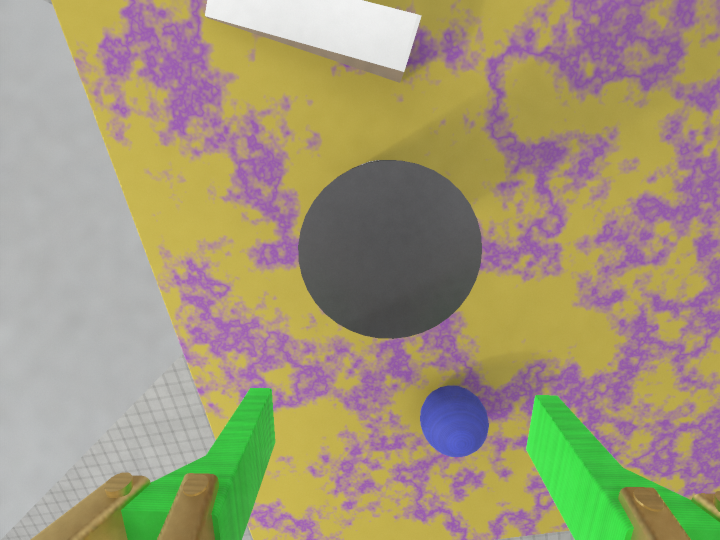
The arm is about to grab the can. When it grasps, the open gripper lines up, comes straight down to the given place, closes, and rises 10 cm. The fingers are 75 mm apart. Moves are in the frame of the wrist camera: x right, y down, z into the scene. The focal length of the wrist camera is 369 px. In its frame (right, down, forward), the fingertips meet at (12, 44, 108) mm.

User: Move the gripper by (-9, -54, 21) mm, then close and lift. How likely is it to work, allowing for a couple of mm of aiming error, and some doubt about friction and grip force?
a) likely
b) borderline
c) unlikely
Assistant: a
